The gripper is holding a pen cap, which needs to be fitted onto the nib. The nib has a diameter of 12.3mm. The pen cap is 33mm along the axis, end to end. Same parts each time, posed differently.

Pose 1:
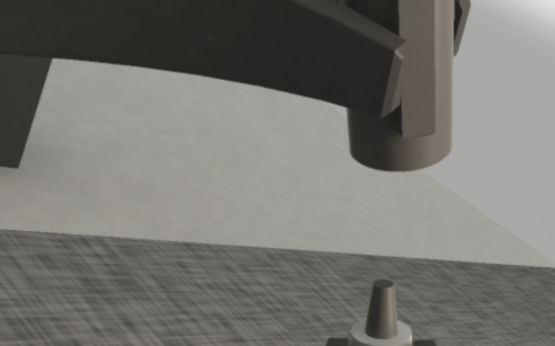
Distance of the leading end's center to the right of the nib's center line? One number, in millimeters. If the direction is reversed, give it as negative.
+2

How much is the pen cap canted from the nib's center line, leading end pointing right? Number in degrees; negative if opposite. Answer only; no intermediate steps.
+4.4

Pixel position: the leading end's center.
(400, 148)

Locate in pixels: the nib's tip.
(383, 283)

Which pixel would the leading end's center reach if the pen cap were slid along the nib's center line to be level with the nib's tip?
(393, 276)

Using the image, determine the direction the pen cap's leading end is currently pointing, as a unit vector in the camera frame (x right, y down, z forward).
[0.07, 0.77, 0.63]

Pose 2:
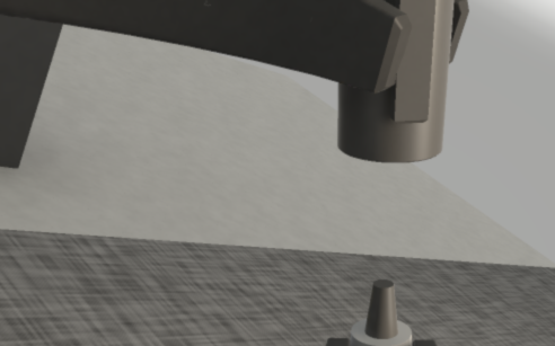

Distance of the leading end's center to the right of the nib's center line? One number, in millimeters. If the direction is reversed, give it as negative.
0

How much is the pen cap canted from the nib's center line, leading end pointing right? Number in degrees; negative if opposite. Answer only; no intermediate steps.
0.0

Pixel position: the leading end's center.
(389, 148)

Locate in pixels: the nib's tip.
(383, 283)

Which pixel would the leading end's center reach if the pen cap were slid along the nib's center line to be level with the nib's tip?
(383, 283)

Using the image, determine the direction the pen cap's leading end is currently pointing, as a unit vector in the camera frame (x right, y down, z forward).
[-0.02, 0.88, 0.48]
